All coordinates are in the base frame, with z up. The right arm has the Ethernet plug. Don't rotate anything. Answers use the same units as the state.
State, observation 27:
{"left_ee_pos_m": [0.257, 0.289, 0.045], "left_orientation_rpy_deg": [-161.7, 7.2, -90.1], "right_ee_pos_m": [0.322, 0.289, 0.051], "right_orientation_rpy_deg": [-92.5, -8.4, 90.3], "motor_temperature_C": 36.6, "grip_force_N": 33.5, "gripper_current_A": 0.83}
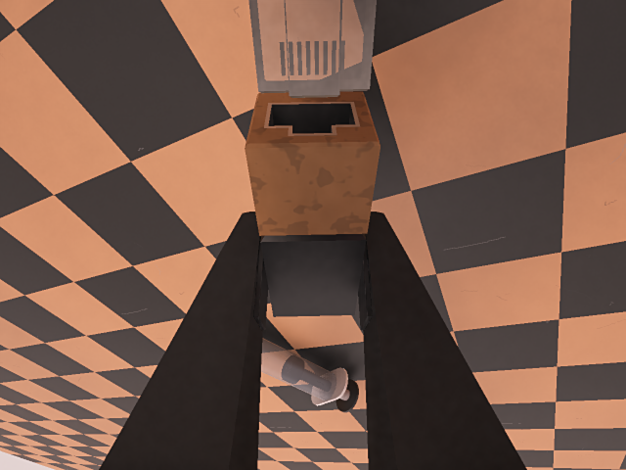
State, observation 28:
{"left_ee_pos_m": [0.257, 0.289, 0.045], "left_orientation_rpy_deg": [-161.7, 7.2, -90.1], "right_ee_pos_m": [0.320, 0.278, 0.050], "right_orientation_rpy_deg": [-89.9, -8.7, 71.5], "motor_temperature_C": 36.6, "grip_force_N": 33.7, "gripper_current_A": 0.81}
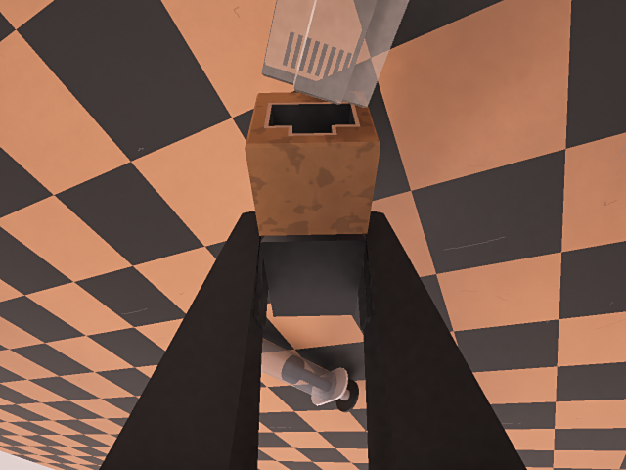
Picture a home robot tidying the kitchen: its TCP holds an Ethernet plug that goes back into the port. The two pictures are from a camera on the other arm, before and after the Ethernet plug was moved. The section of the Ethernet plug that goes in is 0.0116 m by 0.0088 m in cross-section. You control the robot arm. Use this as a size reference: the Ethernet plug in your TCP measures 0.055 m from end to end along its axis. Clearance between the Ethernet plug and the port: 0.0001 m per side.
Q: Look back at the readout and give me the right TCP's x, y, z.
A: [0.320, 0.278, 0.050]
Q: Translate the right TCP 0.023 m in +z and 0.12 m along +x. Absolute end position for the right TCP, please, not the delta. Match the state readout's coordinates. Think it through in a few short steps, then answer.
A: Now at [0.320, 0.278, 0.050]
Move by [0.120, 0.000, 0.023]
x: 0.320 + 0.120 = 0.440
y: 0.278 + 0.000 = 0.278
z: 0.050 + 0.023 = 0.073
Answer: [0.440, 0.278, 0.073]
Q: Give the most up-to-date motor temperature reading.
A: 36.6 C
